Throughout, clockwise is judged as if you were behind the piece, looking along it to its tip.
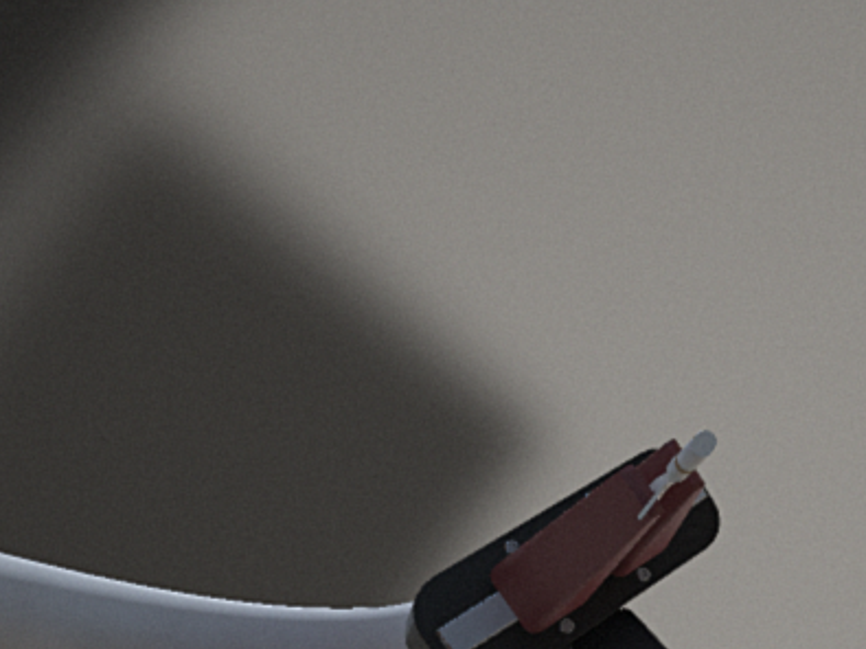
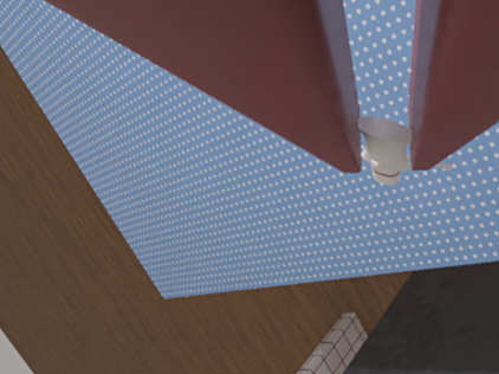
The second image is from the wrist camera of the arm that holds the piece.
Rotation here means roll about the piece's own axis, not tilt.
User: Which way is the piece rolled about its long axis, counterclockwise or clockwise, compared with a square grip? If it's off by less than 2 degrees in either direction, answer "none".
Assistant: clockwise
